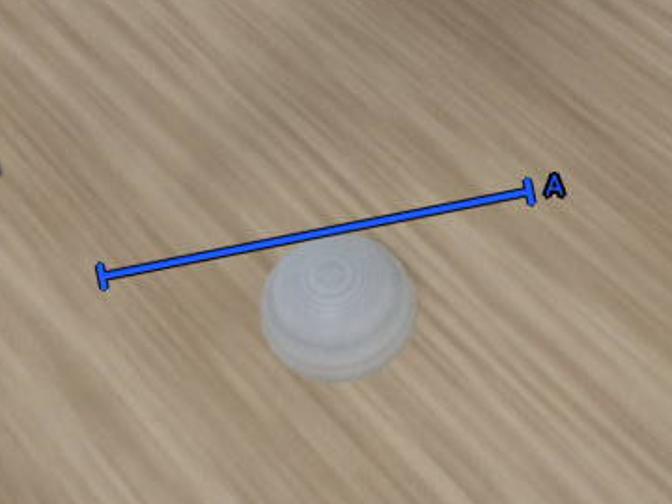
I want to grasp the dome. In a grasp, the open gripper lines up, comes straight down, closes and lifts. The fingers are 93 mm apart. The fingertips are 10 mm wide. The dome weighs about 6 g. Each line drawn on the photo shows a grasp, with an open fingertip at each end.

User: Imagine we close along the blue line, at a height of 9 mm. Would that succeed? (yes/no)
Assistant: no
